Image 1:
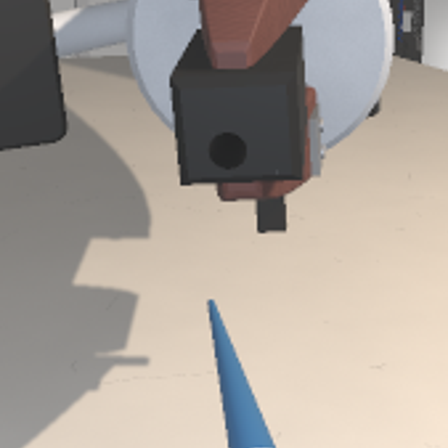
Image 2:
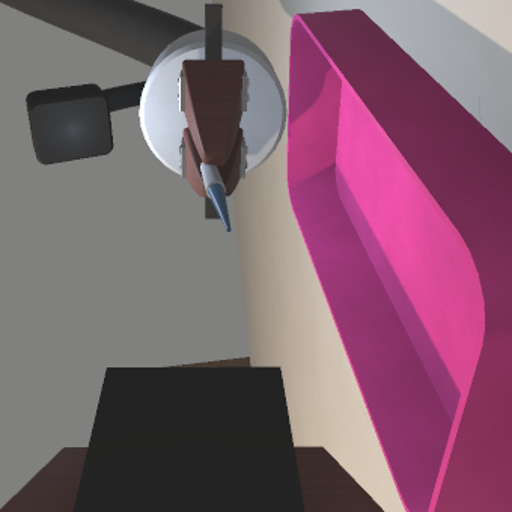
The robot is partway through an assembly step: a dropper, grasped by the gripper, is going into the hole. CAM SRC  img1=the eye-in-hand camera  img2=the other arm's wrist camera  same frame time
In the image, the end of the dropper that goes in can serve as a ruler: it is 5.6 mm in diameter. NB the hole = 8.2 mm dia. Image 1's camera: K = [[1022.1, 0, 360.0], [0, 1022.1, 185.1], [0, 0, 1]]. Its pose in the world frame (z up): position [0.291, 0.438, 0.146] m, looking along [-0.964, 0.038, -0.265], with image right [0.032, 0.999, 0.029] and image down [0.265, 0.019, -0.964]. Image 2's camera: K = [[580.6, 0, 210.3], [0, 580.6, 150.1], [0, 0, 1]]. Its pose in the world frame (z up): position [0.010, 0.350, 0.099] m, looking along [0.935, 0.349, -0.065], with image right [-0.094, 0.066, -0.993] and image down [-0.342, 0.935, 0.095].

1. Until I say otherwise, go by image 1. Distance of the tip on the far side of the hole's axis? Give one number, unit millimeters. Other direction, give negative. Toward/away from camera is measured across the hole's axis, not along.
2.3
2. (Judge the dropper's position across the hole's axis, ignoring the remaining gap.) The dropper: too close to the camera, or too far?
Too far
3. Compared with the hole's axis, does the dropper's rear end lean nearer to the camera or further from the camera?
nearer
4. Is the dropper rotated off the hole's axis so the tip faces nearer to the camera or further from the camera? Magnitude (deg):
further, 7°
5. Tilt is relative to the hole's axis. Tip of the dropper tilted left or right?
Left
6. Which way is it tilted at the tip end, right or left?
left
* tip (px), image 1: (211, 302)
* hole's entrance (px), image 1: (227, 151)
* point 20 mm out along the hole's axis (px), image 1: (218, 183)
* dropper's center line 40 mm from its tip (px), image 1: (247, 433)
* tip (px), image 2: (228, 230)
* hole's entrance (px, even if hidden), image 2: (221, 416)
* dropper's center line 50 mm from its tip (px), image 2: (215, 190)
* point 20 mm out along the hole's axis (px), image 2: (219, 331)
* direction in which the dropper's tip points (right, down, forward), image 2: [0.06, 0.14, -0.99]
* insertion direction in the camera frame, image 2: [0.00, 0.35, -0.94]
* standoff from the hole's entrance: 64.3 mm
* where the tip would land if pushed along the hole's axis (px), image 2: (243, 432)
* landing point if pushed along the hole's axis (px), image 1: (243, 165)
